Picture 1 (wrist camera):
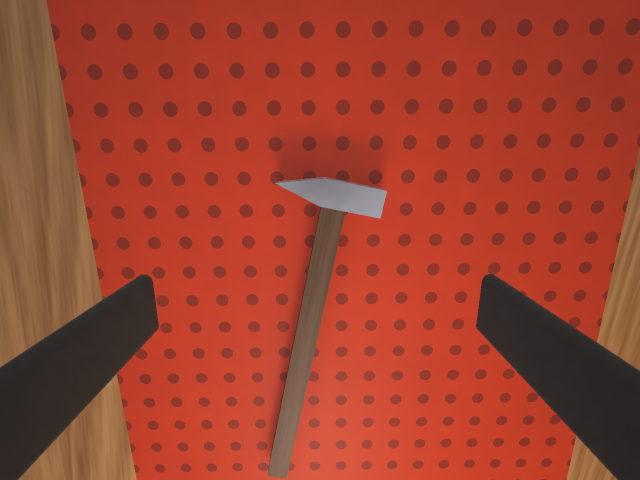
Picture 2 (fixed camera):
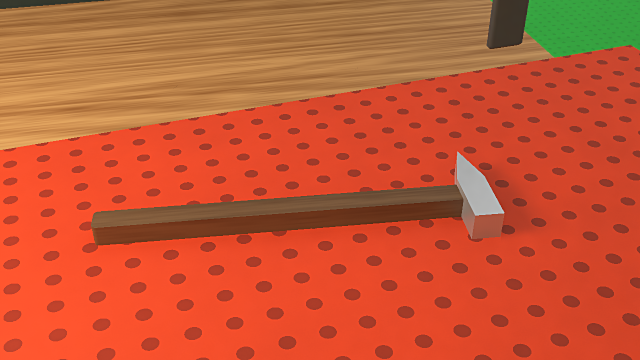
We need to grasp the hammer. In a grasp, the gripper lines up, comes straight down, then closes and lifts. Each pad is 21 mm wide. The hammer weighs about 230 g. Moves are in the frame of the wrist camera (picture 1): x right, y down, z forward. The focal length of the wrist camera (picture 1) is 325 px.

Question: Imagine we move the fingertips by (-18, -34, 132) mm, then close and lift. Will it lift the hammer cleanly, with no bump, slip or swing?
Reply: No

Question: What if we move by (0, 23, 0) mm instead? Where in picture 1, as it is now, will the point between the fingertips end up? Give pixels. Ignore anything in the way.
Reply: (317, 368)

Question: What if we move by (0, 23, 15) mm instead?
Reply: (318, 355)

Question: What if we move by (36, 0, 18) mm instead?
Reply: (410, 293)

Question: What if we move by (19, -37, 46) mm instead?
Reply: (357, 207)
